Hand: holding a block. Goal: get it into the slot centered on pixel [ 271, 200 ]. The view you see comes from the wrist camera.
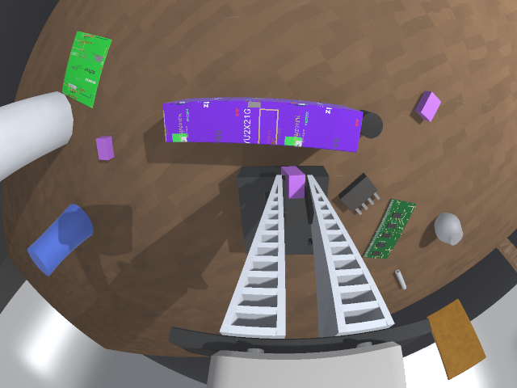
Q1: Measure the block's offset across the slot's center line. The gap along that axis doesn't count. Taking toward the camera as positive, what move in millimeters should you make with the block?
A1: -26.2 mm
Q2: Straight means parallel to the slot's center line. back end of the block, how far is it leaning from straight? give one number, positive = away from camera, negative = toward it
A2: -7°
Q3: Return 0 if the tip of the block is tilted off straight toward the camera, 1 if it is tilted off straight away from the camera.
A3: 1
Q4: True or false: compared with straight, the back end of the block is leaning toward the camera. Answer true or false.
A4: true
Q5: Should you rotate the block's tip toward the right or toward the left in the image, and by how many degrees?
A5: Toward the right, 11°
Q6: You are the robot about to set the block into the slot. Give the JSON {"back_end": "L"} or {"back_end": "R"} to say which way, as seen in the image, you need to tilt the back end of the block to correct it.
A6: {"back_end": "L"}
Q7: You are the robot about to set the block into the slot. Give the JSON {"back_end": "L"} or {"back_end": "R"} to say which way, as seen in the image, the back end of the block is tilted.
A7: {"back_end": "R"}
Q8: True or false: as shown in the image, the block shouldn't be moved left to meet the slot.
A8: False
